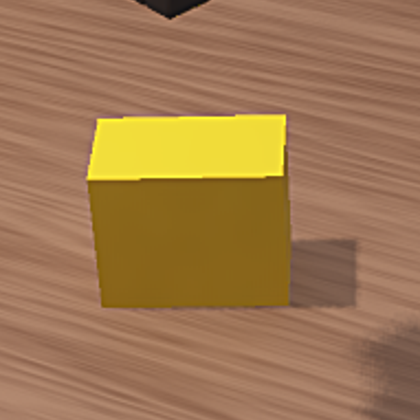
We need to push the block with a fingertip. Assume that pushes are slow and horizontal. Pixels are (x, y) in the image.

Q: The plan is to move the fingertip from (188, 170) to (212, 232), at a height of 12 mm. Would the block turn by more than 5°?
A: Yes
